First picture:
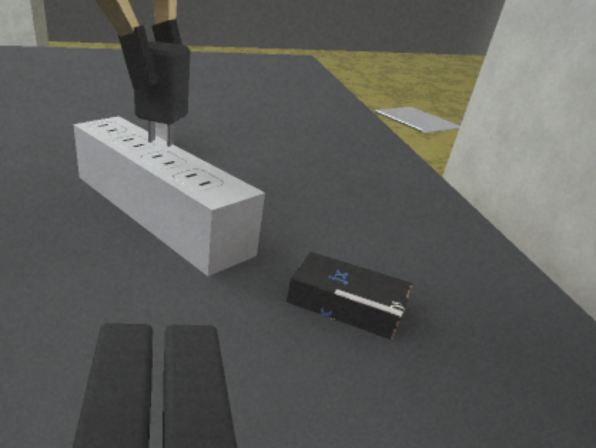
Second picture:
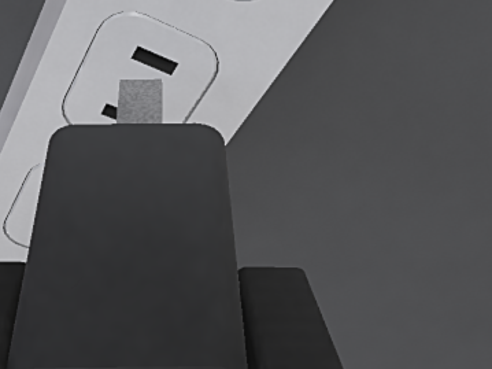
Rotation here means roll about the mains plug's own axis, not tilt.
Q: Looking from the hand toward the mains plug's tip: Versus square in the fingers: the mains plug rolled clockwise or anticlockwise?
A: anticlockwise
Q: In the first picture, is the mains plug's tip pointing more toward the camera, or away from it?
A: away
